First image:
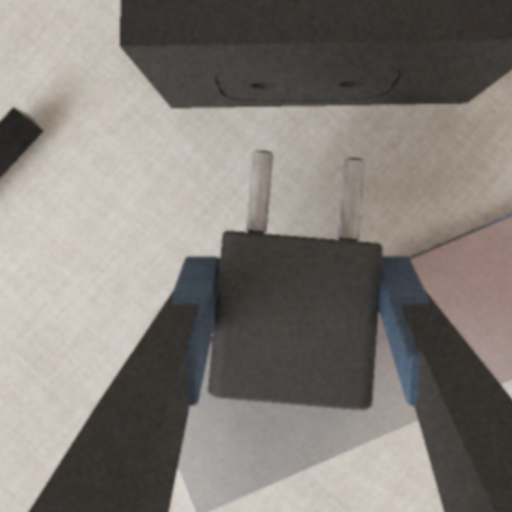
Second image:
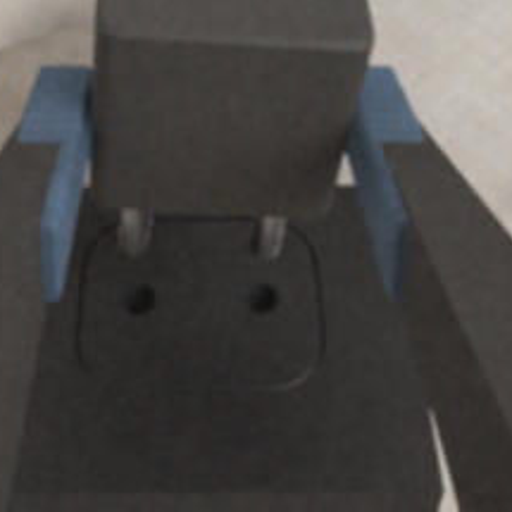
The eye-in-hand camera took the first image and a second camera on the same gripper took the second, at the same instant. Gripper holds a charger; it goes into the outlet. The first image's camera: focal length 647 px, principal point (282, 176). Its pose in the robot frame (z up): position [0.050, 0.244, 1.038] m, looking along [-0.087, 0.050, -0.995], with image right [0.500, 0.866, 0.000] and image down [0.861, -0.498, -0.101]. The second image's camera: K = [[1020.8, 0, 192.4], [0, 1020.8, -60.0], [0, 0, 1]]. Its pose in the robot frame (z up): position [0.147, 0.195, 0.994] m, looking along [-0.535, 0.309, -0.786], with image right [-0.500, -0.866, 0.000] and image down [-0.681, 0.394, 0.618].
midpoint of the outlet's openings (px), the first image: (307, 85)
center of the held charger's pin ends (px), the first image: (308, 155)
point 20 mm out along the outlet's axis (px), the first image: (309, 178)
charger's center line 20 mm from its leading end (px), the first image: (301, 251)
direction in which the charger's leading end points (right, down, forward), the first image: [0.08, -0.99, 0.10]
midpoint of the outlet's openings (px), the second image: (199, 298)
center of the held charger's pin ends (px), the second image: (198, 246)
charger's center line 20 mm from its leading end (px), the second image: (211, 157)
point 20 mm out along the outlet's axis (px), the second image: (198, 219)
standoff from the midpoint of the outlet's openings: 0.0152 m
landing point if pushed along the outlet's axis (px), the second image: (200, 305)
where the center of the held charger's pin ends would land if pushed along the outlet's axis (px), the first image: (307, 83)

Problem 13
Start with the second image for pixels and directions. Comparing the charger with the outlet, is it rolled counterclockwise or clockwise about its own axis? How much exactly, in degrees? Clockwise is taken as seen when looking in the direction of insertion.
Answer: 0°

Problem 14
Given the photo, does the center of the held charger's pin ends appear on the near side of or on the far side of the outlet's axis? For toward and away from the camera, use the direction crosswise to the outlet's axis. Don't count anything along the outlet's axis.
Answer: near side

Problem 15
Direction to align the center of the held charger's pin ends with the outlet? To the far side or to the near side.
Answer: far side

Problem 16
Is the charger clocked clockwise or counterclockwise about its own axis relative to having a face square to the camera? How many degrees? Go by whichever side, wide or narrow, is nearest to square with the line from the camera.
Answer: 7° counterclockwise

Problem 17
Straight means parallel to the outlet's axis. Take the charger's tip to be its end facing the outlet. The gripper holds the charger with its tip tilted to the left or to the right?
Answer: The tip is tilted to the left.

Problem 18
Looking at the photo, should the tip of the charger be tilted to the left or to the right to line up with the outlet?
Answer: To the right.
